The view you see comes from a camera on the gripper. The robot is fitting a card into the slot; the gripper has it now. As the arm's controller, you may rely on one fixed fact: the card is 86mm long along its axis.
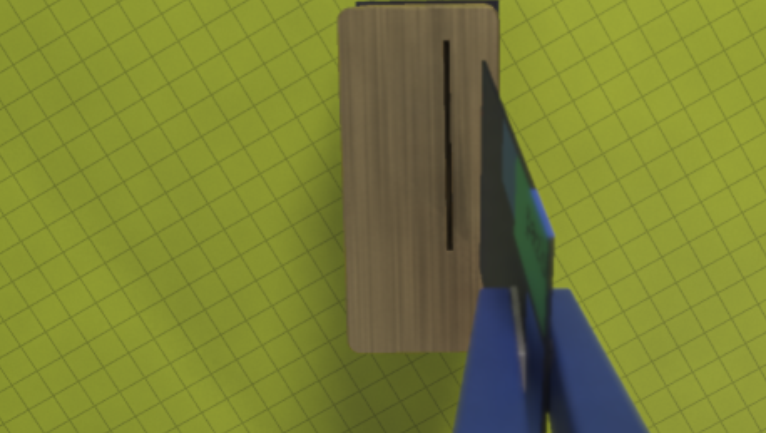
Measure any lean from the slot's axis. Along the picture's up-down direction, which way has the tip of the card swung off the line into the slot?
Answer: Upward
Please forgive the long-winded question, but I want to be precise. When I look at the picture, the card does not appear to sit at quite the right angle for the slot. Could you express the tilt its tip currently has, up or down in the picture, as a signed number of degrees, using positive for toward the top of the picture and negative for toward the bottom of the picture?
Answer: +11°
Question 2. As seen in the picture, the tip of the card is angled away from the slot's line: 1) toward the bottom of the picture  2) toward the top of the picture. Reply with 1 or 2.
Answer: 2
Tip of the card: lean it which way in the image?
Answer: Right
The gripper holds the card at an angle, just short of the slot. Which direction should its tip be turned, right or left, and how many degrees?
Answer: Right, 5 degrees
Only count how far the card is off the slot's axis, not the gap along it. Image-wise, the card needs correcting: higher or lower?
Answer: Higher
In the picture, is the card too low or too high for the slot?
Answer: It's too low in the picture.
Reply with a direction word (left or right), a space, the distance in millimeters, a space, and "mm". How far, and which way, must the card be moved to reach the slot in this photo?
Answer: left 8.6 mm
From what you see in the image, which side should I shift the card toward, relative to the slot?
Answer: The left
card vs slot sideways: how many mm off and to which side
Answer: 8.6 mm, right
